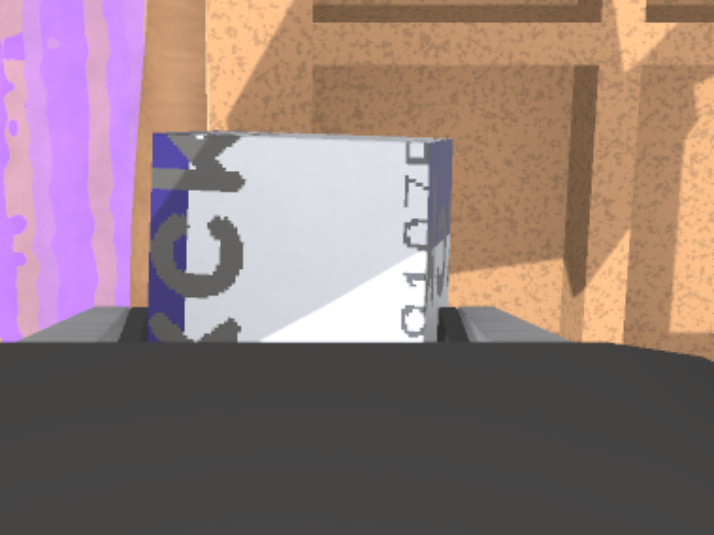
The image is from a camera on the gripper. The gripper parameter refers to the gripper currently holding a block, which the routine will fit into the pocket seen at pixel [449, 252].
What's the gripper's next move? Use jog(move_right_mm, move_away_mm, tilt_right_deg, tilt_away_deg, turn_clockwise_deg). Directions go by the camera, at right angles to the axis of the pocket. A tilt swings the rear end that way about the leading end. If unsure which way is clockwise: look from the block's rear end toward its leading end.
jog(16.3, -0.6, 10, 17, 0)
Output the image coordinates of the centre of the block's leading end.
[326, 313]
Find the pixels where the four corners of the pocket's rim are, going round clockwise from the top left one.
[312, 64], [598, 64], [576, 426], [311, 426]
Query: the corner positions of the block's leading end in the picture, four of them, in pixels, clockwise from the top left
[215, 130], [453, 138], [442, 506], [204, 481]
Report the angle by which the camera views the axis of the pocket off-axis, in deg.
22
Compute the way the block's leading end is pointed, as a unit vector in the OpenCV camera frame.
[0.23, 0.02, 0.97]
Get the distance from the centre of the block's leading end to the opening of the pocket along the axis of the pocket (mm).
10.2
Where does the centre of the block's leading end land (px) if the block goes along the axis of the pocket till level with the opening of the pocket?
[324, 280]
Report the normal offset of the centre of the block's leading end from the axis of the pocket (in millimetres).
16.3
